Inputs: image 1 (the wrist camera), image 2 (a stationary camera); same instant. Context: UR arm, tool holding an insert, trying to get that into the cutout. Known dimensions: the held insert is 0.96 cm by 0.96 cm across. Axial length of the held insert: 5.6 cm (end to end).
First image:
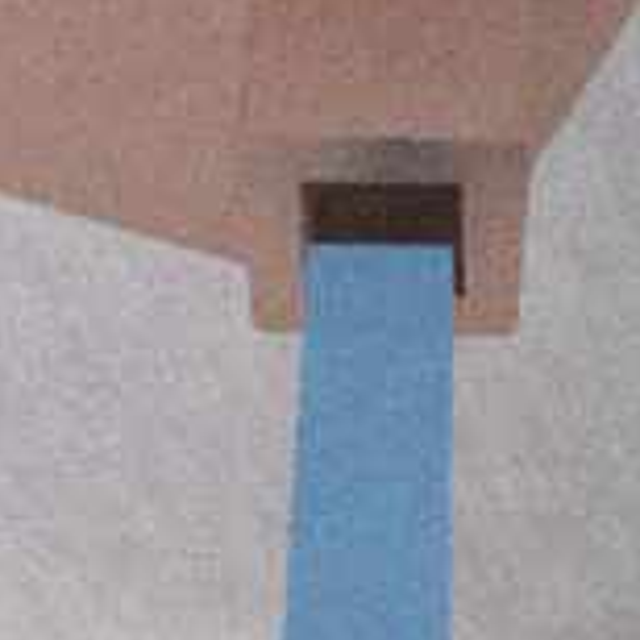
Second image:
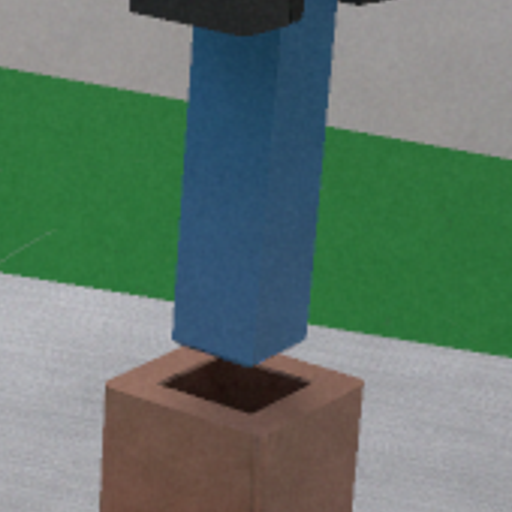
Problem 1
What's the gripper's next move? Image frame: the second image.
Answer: It's lined up and straight, so guide it straight in.
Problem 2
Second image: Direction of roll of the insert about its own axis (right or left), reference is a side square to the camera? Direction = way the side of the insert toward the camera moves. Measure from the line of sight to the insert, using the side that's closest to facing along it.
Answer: left
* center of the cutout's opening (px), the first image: (383, 243)
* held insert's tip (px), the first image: (381, 287)
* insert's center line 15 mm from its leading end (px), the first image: (375, 467)
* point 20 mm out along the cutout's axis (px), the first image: (375, 476)
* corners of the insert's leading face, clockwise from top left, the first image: (317, 244), (443, 246), (441, 328), (322, 326)
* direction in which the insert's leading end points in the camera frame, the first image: [0.02, -0.86, 0.51]
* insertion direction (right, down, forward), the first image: [0.02, -0.85, 0.52]
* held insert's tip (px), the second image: (238, 345)
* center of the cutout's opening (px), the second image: (235, 382)
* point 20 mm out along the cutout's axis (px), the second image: (249, 191)
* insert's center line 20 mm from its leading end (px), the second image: (254, 151)
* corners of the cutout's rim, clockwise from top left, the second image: (159, 383), (221, 354), (311, 381), (250, 413)
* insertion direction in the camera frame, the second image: [-0.06, 0.92, 0.40]
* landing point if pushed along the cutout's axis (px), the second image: (236, 383)
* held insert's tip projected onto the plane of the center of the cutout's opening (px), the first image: (383, 243)
